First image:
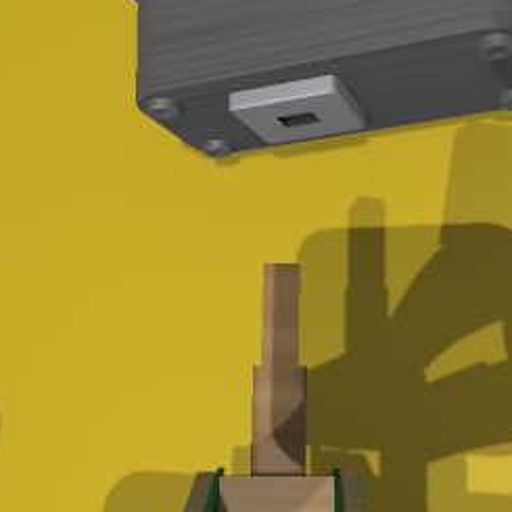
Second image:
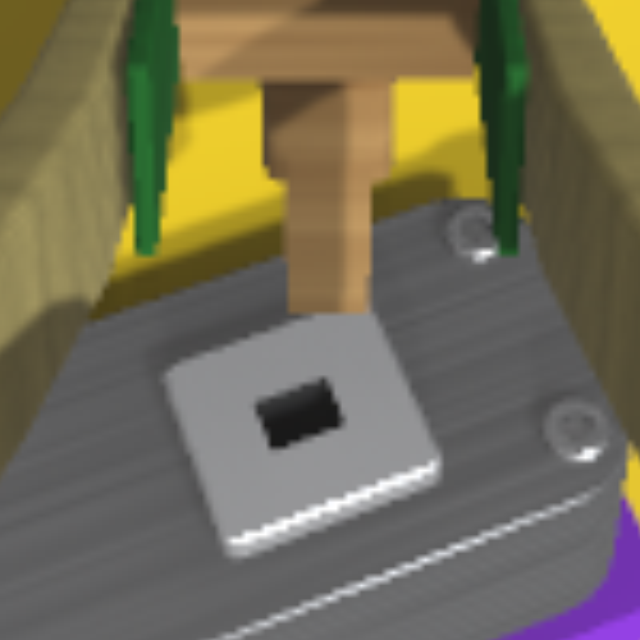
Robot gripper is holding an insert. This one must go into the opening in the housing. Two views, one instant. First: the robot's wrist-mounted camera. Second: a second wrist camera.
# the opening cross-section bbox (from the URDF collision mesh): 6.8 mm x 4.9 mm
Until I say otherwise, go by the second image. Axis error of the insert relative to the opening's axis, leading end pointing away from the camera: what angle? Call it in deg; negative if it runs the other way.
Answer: -1
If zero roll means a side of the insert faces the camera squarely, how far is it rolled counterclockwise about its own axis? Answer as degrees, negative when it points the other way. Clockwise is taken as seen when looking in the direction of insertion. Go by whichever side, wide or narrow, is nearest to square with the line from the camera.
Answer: 0
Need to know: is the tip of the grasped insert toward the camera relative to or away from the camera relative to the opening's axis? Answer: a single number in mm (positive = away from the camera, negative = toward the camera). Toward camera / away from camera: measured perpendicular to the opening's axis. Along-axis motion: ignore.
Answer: -4
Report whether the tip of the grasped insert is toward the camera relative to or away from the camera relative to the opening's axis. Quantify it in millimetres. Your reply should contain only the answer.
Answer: 4 mm toward
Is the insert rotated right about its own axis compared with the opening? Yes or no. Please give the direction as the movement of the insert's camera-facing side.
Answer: No
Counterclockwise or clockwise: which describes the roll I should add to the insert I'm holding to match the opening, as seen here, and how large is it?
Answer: Counterclockwise, 21°.
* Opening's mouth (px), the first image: (299, 119)
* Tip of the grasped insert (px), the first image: (281, 266)
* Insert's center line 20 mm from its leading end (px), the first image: (279, 387)
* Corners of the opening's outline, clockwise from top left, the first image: (275, 117), (312, 111), (321, 121), (286, 127)
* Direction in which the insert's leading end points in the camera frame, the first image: [0.01, -0.98, 0.20]
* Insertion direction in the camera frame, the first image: [-0.03, -0.98, 0.21]
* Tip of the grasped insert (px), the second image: (328, 289)
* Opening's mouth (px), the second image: (299, 413)
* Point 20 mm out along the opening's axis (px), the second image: (287, 293)
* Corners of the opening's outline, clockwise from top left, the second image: (252, 403), (325, 376), (346, 424), (272, 452)
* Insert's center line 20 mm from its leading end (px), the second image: (327, 131)
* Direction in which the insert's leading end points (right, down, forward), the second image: [0.00, 0.68, 0.73]
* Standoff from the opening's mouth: 28 mm
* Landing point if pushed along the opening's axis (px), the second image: (339, 459)
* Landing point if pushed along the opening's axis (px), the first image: (278, 110)
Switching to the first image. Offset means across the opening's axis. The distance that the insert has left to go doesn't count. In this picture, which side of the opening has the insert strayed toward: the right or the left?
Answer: It has strayed toward the left.
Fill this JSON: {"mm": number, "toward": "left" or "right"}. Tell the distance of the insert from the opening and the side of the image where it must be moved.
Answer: {"mm": 3, "toward": "right"}
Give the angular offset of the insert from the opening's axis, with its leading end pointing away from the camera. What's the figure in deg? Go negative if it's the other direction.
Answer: -1
